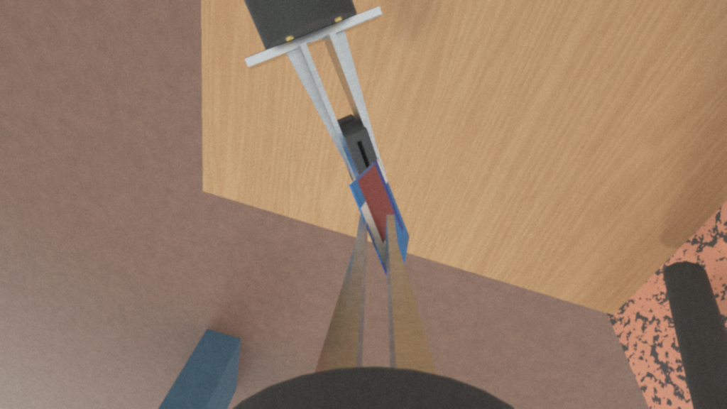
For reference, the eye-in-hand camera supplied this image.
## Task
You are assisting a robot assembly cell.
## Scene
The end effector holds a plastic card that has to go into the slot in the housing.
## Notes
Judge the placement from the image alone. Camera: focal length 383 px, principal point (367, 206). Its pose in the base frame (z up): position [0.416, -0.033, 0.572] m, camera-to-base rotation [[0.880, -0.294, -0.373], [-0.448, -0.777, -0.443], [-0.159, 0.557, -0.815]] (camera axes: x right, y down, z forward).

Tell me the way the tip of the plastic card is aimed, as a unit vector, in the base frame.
[-0.14, -0.31, -0.94]
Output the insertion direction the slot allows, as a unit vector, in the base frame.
[-0.45, 0.00, -0.89]
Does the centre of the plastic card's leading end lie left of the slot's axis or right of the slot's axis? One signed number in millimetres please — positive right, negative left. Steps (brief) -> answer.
Tip at (393, 198), slot at (372, 176)
Gap along the axis ≈ 42.0 mm
Pushed straight in, it lands at (375, 178)
Its miss has a component of 3.3 px right
Scale that way ≈ 1.32 px/mm
Offset = 3.3 / 1.32 = 2.5 mm
So: 2.5
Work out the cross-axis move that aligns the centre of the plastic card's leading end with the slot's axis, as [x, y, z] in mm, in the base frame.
[-1.3, 2.4, 0.7]
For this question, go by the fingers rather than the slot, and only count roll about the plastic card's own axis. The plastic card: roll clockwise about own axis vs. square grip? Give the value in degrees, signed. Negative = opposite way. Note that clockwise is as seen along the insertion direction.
-22
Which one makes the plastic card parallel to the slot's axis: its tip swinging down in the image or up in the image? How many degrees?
Up, 8°
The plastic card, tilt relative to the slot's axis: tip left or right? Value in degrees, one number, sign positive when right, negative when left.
24
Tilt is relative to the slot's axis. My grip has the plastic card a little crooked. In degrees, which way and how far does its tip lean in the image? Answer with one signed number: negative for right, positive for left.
-24°
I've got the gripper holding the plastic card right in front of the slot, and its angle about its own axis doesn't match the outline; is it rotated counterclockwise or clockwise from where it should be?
It's rotated 2° counterclockwise from where it should be.
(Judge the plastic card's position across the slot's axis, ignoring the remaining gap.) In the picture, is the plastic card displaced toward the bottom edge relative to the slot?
Yes
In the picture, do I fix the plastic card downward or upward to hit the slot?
Fix it upward in the picture.
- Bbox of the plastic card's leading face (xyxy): [378, 160, 408, 234]
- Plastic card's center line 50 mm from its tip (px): (384, 220)
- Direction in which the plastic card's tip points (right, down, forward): [0.16, -0.24, 0.96]
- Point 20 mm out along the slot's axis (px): (380, 185)
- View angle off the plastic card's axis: 14°
